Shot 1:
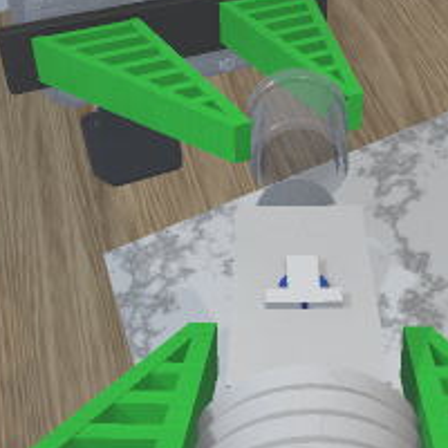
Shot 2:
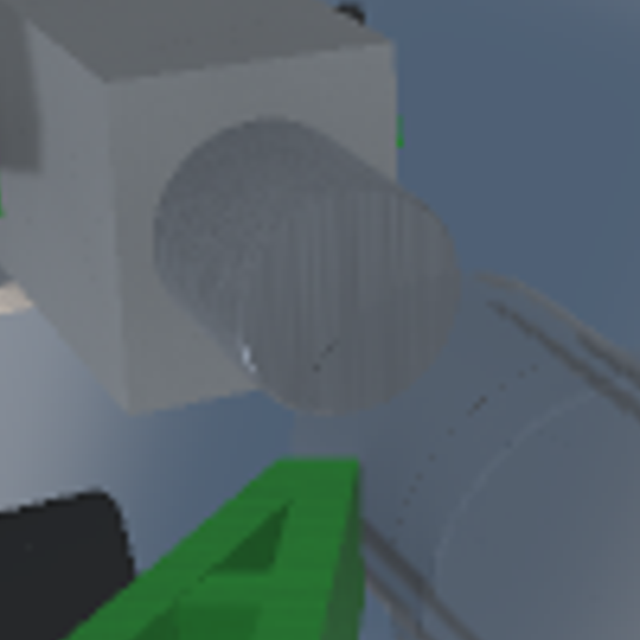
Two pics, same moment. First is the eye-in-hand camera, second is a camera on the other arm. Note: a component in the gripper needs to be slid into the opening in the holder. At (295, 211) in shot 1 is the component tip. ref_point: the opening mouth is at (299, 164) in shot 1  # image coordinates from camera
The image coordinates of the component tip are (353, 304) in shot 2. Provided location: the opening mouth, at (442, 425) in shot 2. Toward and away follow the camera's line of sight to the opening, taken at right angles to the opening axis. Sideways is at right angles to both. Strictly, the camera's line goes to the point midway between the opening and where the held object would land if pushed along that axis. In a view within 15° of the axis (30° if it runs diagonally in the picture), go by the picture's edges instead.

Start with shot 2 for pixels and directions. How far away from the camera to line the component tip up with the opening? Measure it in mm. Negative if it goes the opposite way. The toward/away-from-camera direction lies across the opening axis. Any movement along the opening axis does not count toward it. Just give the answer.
4.2
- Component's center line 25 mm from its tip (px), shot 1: (299, 285)
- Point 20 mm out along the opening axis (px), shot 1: (302, 214)
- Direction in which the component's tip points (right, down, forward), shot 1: [-0.02, -0.60, 0.80]
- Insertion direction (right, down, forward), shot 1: [-0.02, -0.60, 0.80]
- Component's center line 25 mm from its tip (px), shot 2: (228, 200)
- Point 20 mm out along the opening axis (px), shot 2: (326, 324)
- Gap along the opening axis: 12.0 mm
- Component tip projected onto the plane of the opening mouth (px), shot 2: (425, 364)
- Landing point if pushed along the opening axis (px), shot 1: (294, 182)

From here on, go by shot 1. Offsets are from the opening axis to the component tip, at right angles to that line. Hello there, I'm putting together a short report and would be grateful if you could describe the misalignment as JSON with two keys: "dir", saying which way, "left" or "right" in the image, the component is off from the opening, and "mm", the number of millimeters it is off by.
{"dir": "left", "mm": 1.4}

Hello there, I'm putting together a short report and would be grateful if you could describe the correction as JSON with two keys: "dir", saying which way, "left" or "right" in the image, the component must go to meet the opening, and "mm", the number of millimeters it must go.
{"dir": "right", "mm": 1.4}

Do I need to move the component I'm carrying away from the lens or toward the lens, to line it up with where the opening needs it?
I need to move it toward the lens.

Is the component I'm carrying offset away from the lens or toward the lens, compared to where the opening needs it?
It's offset away from the lens.
